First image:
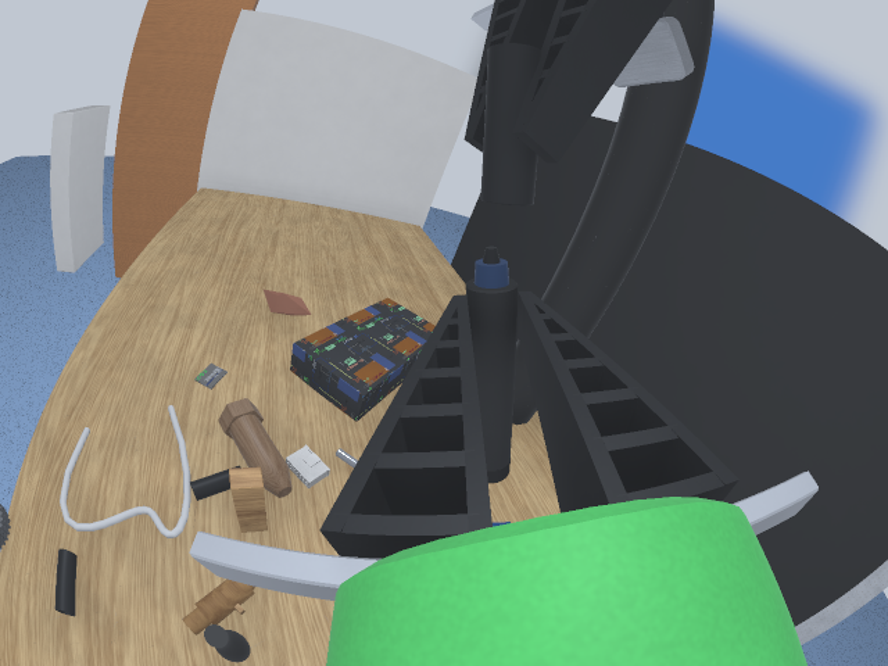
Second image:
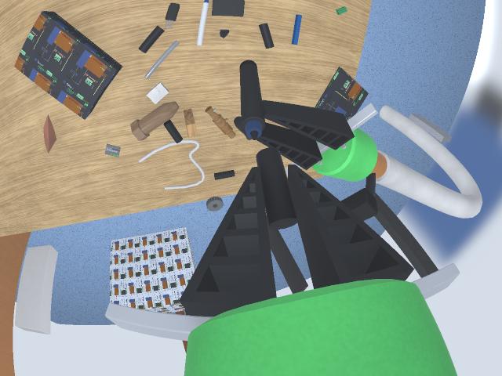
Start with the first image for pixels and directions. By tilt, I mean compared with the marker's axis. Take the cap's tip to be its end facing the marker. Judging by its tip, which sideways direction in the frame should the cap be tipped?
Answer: Right

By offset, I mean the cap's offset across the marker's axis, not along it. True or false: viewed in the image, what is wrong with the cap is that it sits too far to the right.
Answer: True

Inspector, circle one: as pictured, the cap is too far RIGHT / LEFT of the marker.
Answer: Right

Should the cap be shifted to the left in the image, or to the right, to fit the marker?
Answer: It should be shifted to the left.

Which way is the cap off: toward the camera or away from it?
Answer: Toward the camera, 6 mm.

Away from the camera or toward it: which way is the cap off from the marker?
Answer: toward
